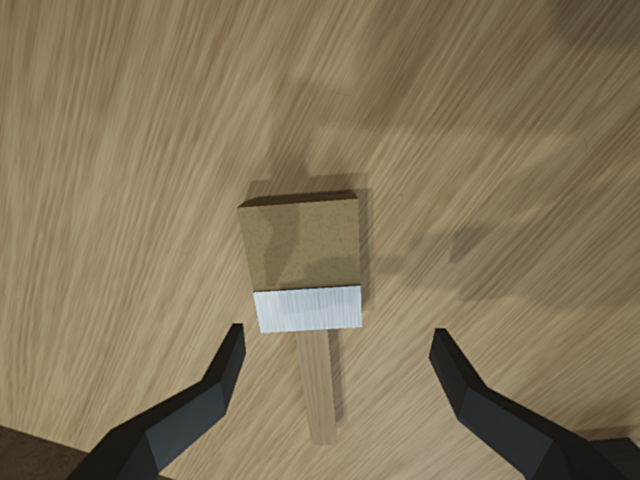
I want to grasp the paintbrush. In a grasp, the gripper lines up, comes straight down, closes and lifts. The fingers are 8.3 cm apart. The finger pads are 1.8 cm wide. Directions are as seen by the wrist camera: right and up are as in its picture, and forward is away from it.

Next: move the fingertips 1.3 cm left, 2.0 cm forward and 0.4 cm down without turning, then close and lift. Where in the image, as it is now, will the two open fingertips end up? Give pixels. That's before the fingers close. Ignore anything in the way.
(231, 332) and (390, 336)

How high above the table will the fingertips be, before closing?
2.0 cm

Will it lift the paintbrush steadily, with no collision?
No.
